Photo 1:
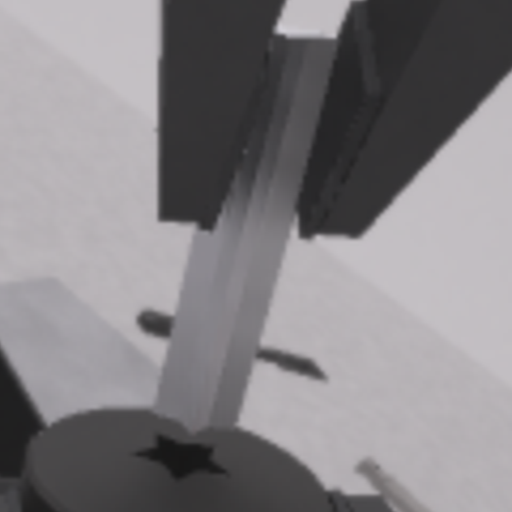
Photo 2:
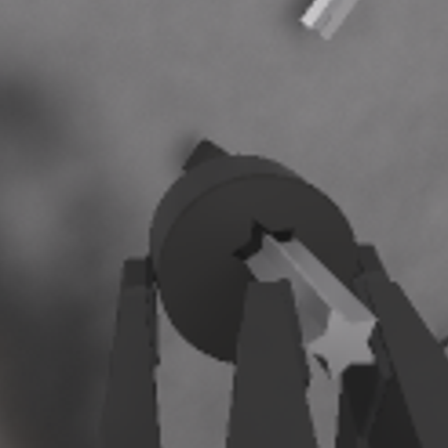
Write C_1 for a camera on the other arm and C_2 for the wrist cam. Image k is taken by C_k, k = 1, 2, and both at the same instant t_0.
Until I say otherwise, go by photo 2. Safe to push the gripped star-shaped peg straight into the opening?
Yes. It's lined up and straight, so slide it straight in.
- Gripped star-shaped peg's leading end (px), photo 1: [194, 416]
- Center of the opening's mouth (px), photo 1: [181, 456]
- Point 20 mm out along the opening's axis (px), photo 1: [210, 342]
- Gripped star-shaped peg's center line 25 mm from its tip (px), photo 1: [233, 263]
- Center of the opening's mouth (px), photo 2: [266, 251]
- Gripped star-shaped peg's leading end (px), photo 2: [274, 258]
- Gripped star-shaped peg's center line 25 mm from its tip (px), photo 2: [300, 290]
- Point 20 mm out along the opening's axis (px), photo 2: [284, 274]
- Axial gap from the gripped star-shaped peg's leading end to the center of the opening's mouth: 7.5 mm
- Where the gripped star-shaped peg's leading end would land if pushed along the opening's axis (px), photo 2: [267, 250]
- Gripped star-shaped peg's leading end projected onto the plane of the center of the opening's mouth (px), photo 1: [184, 457]
